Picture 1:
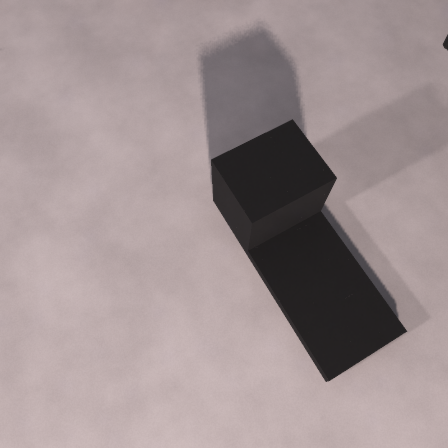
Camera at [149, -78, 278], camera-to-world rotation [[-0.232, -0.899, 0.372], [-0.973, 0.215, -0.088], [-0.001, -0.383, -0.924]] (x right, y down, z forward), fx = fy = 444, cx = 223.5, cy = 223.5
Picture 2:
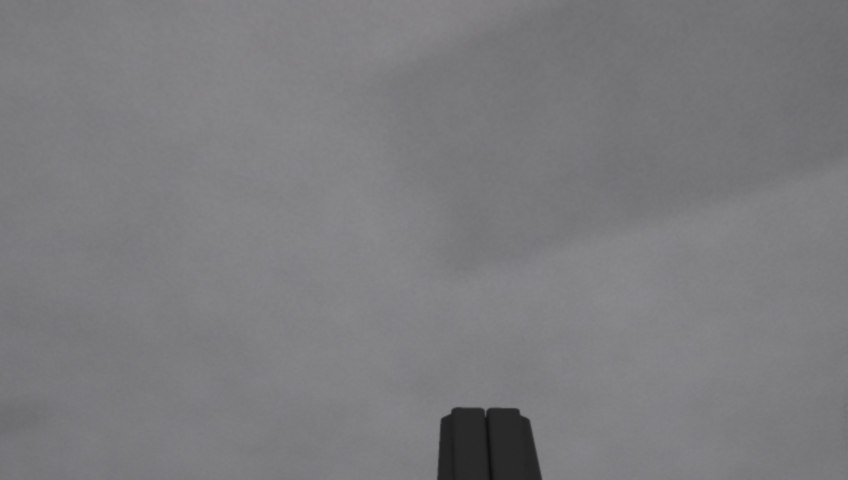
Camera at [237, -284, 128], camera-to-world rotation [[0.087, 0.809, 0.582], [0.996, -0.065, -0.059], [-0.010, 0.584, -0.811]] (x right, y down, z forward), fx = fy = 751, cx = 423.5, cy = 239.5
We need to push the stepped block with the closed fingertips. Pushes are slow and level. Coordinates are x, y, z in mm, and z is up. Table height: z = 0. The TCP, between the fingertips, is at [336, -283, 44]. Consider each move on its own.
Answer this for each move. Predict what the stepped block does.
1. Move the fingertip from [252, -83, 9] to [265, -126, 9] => It slides, and turns clockwise by about 15° (seen from above).
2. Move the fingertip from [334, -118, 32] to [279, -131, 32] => It slides along with almost no turn.
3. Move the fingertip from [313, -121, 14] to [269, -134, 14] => It slides along with almost no turn.
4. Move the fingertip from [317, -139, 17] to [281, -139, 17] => It slides along with almost no turn.
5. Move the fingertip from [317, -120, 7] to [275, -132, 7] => It slides along with almost no turn.
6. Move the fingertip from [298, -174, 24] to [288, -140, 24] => It slides, and turns counterclockwise by about 15° (seen from above).
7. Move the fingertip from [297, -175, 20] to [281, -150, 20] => It slides, and turns counterclockwise by about 10° (seen from above).
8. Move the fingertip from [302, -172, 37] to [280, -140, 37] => It slides, and turns counterclockwise by about 15° (seen from above).
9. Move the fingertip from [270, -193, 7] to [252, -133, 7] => It slides, and turns counterclockwise by about 15° (seen from above).
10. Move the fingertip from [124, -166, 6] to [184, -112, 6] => It slides, and turns clockwise by about 20° (seen from above).
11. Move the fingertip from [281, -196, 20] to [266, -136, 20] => It slides, and turns counterclockwise by about 20° (seen from above).
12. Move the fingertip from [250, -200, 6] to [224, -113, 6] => It slides, and turns clockwise by about 55° (seen from above).
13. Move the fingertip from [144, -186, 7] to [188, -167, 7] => It slides along with almost no turn.
